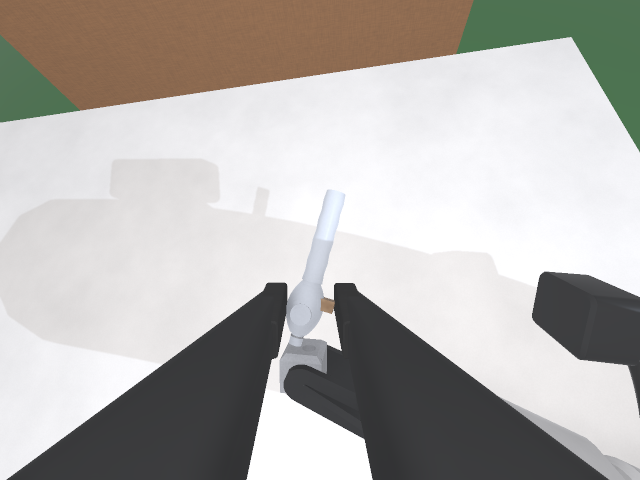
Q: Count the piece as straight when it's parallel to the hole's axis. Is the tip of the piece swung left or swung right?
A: It's swung left.
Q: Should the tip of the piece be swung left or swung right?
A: It should be swung right.
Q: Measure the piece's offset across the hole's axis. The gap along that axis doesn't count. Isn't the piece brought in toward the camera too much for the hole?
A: Yes
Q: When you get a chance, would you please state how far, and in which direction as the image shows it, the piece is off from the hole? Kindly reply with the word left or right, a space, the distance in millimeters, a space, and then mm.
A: left 6.0 mm
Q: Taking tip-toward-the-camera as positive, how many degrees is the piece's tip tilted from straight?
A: 12 degrees
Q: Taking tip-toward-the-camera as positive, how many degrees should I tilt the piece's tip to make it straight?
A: -12 degrees
